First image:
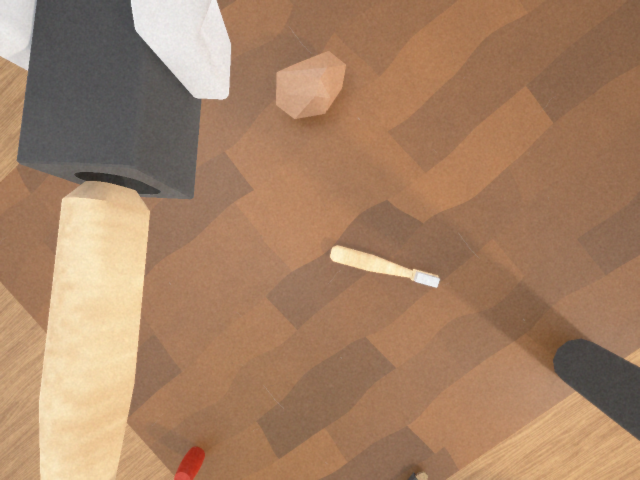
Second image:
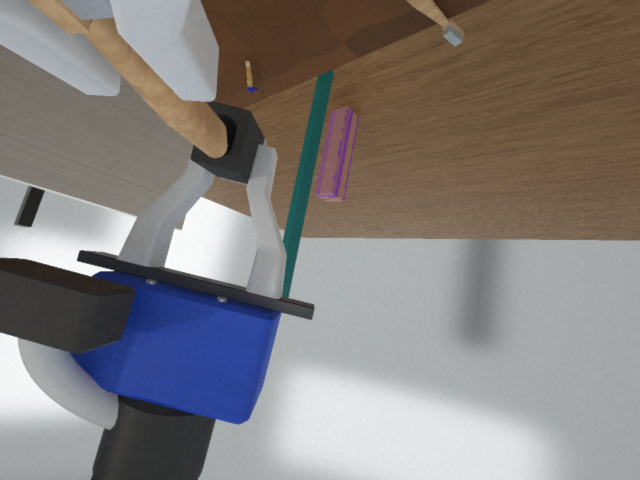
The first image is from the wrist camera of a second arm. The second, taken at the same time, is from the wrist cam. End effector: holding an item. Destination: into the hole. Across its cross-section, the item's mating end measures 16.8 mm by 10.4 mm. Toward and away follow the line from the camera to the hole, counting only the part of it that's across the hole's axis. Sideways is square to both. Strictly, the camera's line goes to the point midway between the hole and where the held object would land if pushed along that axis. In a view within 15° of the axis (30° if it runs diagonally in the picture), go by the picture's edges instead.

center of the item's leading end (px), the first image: (111, 187)
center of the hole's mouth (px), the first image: (121, 184)
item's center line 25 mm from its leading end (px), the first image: (99, 307)
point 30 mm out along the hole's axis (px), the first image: (107, 322)
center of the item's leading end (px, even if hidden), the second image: (217, 141)
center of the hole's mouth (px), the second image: (220, 135)
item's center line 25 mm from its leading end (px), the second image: (196, 120)
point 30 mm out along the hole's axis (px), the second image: (195, 108)
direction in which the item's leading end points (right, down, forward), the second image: [0.01, 0.01, 1.00]
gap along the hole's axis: 0.14 cm
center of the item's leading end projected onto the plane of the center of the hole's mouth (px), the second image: (218, 142)
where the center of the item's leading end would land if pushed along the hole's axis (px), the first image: (112, 180)

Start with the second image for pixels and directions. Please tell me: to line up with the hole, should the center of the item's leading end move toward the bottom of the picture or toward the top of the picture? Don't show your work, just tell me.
up

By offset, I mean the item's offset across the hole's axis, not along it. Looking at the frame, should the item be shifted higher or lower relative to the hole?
Higher

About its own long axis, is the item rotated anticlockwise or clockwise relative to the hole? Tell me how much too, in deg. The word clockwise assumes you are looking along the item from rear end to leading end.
18° anticlockwise

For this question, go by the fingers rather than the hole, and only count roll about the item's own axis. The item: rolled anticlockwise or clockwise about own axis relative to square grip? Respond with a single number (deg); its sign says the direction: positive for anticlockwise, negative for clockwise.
8

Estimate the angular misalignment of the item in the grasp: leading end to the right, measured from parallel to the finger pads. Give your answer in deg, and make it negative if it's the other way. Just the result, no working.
0
